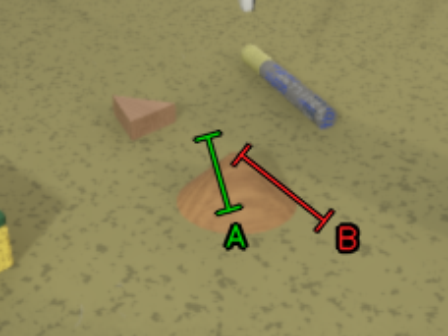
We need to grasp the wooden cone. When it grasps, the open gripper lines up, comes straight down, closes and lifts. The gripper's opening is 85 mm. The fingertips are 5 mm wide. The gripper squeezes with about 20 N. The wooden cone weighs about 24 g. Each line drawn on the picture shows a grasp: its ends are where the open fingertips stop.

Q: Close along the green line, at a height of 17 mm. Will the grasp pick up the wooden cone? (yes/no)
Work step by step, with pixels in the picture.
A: Open fingertips: (207, 136) and (228, 210)
Way in: clear.
The fingers overlap it by 9 mm from their tips.
They meet a corner or a slope.
That's too steep for friction to hold.
Answer: no
